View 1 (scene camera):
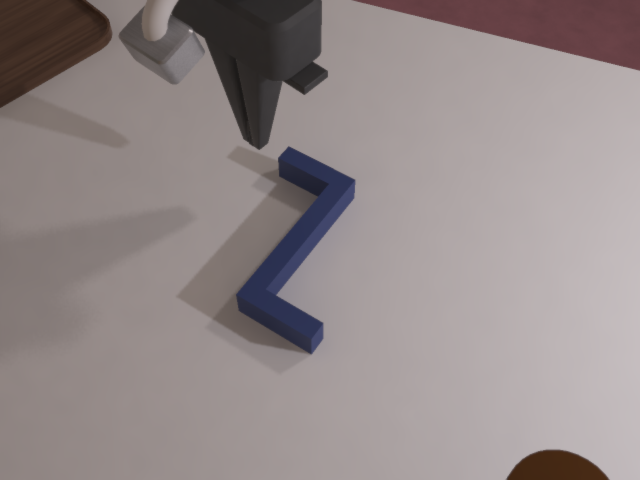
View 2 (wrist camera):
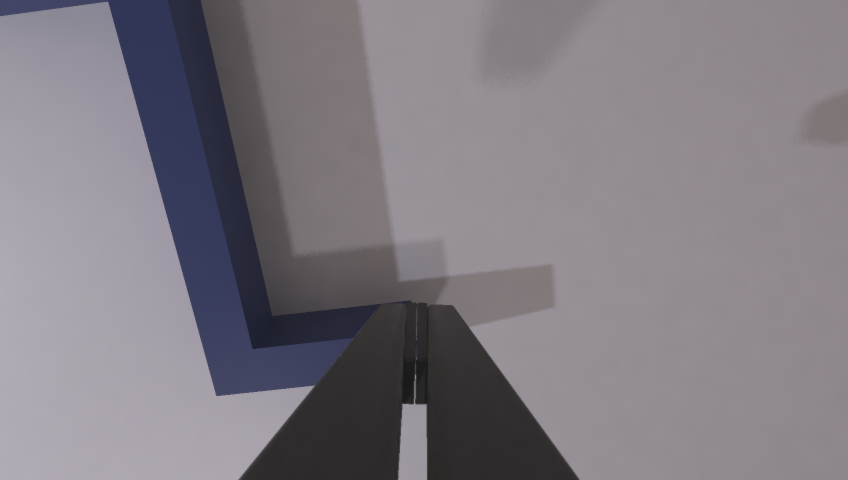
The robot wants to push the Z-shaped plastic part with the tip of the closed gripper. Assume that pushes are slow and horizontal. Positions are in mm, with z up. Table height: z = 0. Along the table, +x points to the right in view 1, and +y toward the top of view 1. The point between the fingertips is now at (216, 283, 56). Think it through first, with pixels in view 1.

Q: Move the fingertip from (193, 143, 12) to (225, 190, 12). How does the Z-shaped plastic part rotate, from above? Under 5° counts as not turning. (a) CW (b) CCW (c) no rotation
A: Center of mass: (299, 242)
Path: (218, 336) to (266, 277)
Looking along the push, its line passes 3 mm left of the center of mass.
That leaves almost no lever to turn it.
Answer: c
